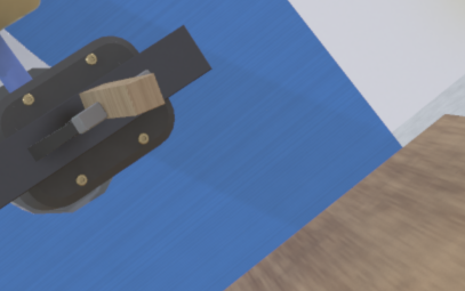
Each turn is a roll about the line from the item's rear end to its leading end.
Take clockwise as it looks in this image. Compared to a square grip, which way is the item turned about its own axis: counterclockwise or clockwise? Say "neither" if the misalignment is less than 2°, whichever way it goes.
clockwise
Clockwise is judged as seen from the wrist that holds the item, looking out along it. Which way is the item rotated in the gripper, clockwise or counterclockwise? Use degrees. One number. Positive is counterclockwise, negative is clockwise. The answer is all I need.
11
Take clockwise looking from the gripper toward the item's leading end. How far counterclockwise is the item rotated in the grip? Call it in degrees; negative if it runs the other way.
11
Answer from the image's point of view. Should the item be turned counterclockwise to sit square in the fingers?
yes
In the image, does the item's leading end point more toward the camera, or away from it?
toward
